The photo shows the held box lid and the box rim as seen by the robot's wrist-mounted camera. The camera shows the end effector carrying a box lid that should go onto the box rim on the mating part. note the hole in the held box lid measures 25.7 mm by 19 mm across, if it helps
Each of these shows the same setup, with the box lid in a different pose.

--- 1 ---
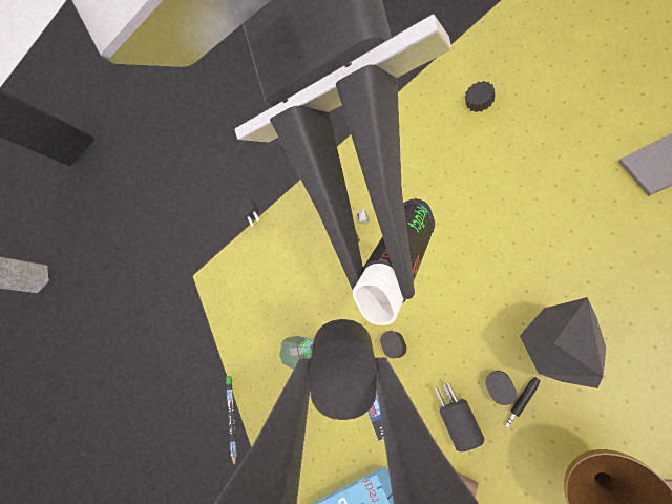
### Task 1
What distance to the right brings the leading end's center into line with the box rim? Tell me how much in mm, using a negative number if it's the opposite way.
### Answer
2.2
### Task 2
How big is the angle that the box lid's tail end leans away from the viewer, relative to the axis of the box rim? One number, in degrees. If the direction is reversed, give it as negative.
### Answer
-29
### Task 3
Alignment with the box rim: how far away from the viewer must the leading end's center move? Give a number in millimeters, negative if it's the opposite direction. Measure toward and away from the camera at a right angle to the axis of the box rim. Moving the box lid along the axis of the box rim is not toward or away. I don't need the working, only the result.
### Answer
2.0
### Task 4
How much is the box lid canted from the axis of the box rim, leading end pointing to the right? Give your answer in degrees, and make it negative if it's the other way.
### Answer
-14
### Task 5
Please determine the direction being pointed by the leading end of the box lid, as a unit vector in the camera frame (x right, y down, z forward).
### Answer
[-0.01, -0.20, 0.98]

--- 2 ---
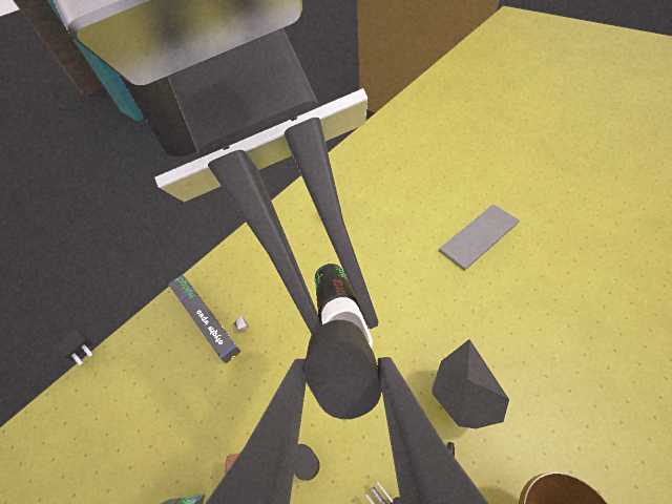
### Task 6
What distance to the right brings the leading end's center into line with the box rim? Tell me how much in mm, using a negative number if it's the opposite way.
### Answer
4.0
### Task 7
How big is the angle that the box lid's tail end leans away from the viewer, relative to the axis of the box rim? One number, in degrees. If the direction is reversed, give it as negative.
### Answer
1
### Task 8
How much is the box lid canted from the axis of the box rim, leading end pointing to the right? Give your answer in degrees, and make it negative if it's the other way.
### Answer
6
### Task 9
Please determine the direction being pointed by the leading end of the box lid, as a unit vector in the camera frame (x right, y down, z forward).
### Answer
[-0.01, -0.20, 0.98]

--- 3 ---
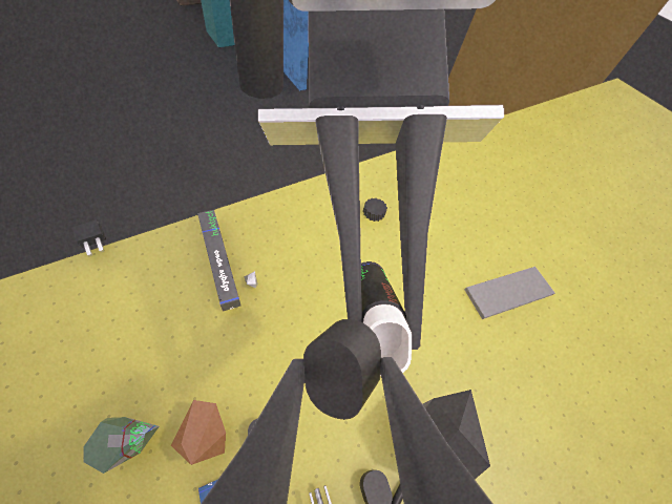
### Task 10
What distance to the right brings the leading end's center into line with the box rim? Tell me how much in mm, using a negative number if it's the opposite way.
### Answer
13.5
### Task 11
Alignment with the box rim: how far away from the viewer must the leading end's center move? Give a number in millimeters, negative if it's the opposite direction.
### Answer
2.9
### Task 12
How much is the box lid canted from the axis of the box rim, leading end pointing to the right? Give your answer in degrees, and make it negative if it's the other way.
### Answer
27
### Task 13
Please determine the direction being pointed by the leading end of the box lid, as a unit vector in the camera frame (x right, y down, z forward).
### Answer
[0.45, -0.20, 0.87]

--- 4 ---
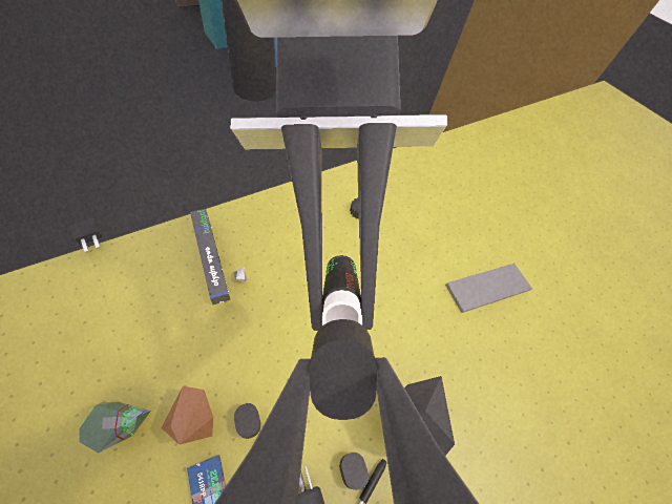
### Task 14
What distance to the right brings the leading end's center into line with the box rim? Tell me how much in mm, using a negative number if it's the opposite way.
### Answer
0.0
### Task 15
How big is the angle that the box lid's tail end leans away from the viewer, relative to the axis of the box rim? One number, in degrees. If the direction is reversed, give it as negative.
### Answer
0
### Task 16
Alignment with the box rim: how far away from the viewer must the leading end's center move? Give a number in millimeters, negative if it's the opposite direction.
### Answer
0.0
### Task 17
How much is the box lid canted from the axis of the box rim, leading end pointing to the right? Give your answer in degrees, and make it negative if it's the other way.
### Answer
0
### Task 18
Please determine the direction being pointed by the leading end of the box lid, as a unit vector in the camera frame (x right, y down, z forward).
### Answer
[-0.01, -0.20, 0.98]

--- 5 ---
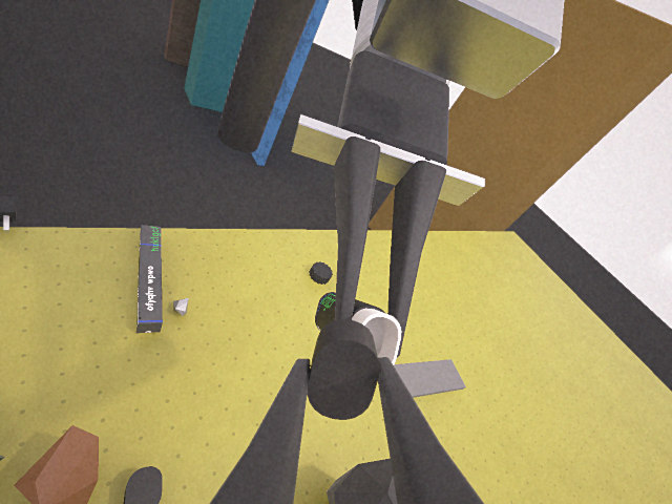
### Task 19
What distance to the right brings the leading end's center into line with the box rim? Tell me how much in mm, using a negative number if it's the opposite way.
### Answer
15.7
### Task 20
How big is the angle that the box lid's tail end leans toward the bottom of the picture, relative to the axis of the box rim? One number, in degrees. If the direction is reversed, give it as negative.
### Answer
14
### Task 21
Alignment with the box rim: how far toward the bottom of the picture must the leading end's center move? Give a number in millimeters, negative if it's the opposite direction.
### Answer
-2.1
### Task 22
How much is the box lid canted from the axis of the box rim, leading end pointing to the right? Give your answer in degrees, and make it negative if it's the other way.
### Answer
13
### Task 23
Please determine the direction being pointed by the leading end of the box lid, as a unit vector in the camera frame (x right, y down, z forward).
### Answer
[-0.01, -0.20, 0.98]

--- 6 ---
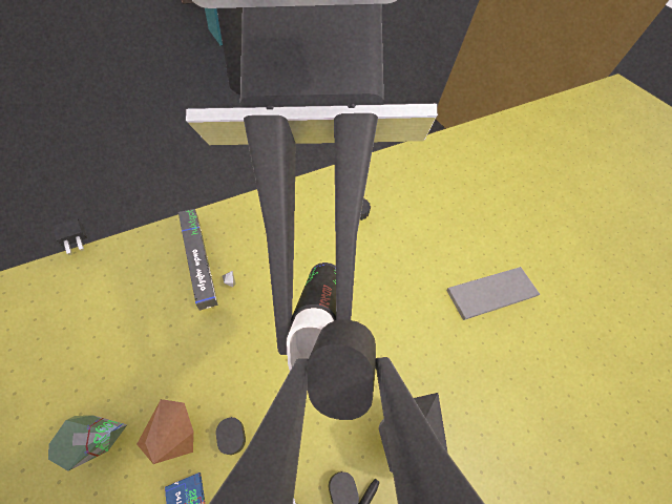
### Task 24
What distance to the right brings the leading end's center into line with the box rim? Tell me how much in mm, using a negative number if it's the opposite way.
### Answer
-13.7
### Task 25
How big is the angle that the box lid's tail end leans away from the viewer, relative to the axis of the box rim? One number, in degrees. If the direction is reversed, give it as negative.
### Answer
5
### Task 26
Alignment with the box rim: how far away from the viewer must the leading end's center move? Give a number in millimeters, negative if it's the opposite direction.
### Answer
2.6
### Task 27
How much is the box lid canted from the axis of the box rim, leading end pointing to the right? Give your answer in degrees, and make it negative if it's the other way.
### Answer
7
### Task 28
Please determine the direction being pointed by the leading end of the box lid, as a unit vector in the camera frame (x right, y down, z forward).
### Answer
[0.15, -0.27, 0.95]

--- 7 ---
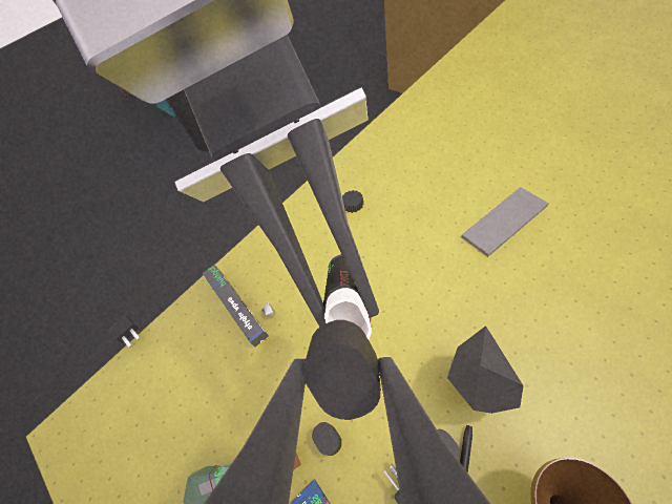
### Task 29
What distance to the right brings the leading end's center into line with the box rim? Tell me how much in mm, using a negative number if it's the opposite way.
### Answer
2.2
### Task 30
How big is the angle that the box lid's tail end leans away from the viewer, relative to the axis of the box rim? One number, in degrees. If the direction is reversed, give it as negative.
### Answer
3
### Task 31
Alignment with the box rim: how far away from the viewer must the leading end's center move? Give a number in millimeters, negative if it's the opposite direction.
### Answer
-0.2
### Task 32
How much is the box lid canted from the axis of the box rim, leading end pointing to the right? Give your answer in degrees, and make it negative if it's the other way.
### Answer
3
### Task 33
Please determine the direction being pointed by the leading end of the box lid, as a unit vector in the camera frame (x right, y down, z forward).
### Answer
[0.05, -0.25, 0.97]

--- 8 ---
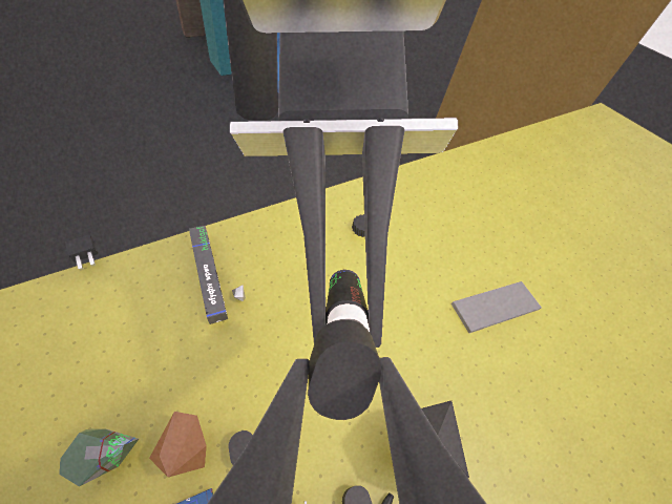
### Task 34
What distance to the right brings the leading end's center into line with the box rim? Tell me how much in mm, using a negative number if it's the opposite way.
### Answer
2.9
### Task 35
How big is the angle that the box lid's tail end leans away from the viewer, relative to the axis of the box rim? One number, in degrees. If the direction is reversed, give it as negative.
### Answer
5
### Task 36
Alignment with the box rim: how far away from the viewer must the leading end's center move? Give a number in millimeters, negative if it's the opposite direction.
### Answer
0.4
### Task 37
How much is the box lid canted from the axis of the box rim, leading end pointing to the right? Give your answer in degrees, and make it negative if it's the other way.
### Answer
-4
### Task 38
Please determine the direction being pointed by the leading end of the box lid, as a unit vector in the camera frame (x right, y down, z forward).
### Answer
[-0.08, -0.22, 0.97]
